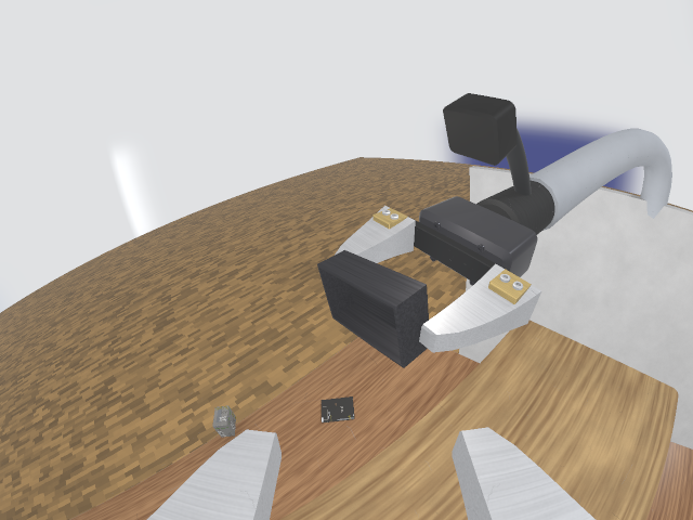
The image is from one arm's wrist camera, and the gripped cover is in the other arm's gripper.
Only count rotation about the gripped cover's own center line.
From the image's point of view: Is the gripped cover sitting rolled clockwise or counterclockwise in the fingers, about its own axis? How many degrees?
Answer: Counterclockwise, 11°
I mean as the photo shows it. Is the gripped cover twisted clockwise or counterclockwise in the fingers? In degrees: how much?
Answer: Counterclockwise, 11°
